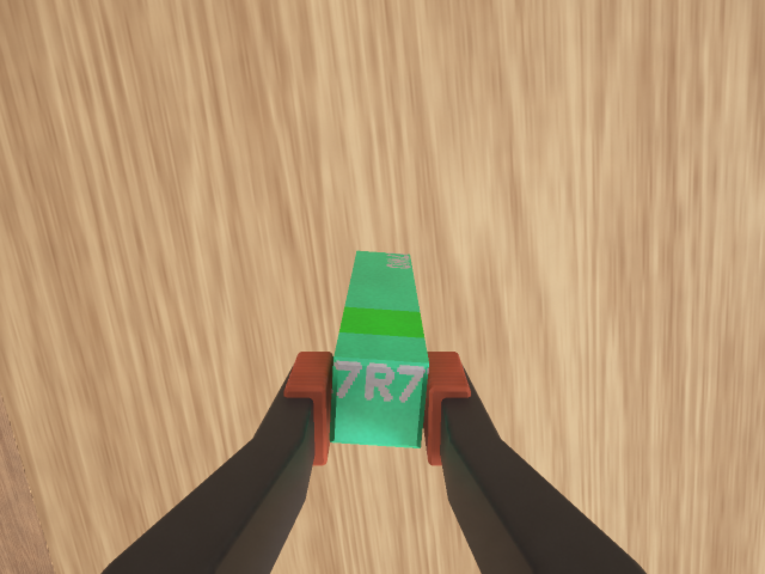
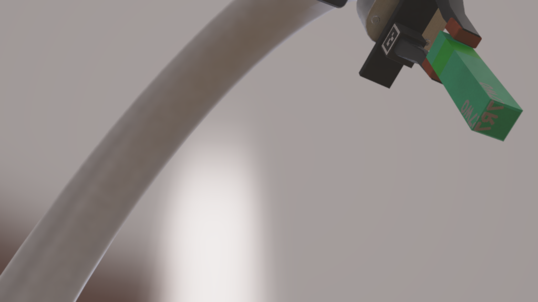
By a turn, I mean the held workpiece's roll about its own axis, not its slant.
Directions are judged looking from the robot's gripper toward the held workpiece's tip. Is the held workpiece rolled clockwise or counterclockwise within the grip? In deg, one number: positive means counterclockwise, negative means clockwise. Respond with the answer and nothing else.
-4
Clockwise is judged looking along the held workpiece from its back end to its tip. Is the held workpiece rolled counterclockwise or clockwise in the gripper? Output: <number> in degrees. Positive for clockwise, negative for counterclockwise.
+4
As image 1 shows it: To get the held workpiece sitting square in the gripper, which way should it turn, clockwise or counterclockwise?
Counterclockwise
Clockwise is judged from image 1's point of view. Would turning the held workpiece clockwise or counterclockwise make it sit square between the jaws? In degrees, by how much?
Counterclockwise, 4°
